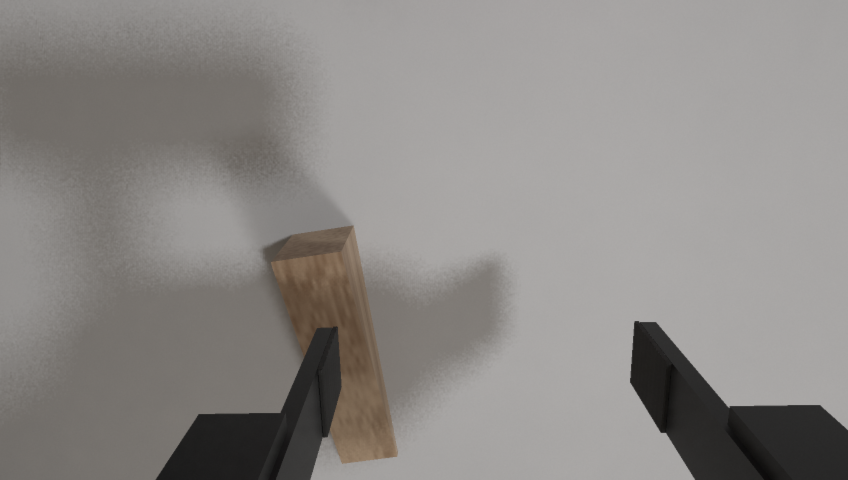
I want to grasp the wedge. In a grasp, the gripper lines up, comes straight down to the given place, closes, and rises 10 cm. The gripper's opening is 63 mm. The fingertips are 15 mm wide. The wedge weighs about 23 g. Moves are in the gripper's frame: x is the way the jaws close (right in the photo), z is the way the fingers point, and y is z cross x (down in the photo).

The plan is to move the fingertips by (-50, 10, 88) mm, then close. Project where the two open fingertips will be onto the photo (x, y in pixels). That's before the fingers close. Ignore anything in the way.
(236, 272) and (412, 269)

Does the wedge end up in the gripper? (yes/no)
yes

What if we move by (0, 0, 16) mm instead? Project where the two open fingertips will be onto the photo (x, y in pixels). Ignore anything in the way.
(349, 325) and (611, 321)

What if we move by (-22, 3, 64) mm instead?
(298, 275) and (498, 271)

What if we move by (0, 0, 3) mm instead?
(341, 351) and (628, 346)
